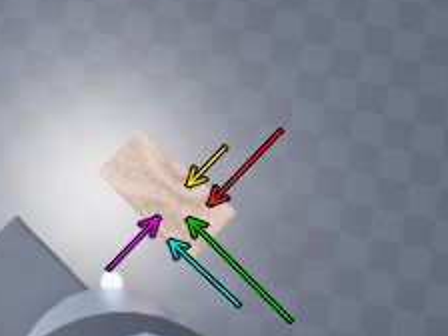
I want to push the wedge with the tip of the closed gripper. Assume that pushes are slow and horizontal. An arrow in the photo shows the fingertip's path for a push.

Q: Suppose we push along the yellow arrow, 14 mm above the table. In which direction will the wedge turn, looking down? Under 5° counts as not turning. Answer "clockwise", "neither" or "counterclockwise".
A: neither
